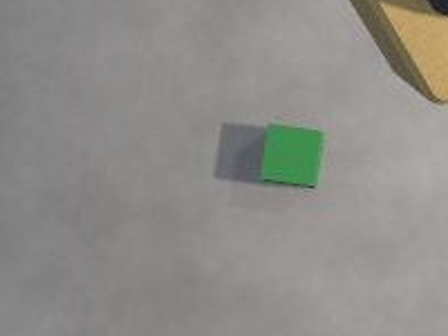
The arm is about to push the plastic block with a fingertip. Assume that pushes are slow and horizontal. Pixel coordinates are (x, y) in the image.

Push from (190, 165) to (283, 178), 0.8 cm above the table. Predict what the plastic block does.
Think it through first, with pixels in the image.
In the image, it goes mostly right.
The center of mass is at (292, 156).
The push's line passes below the center of mass.
Pushing right, below the center of mass, turns it counterclockwise.
Answer: It slides, and turns counterclockwise by about 40° (seen from above).
